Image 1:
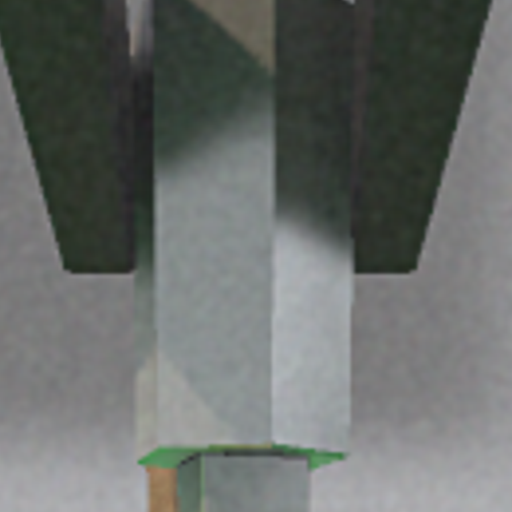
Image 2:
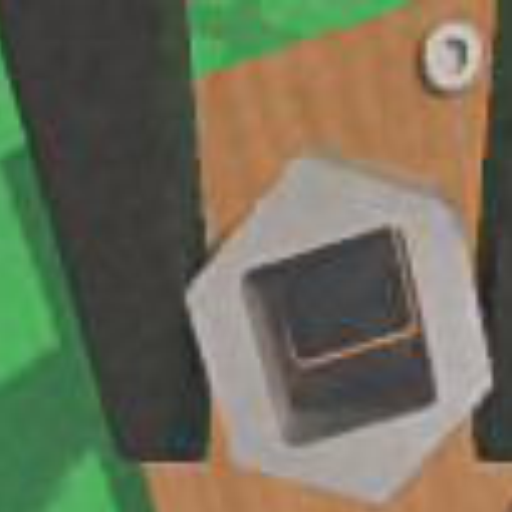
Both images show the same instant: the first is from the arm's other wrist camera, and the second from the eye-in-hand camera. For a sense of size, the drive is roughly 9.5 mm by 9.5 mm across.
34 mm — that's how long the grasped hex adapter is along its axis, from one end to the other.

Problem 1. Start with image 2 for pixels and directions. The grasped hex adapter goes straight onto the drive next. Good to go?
Yes. It's lined up and straight, so push it straight on.
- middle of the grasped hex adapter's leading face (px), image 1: [240, 461]
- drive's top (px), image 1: [241, 463]
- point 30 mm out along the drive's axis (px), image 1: [241, 77]
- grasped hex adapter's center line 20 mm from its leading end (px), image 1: [240, 209]
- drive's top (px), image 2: [339, 279]
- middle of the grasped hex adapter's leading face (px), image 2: [341, 282]
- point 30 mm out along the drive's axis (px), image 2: [339, 328]
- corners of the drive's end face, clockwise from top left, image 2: [263, 229], [383, 190], [413, 328], [297, 363]
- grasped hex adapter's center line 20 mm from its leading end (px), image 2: [341, 312]
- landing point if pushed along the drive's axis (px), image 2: [341, 281]
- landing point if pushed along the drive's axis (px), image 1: [240, 463]
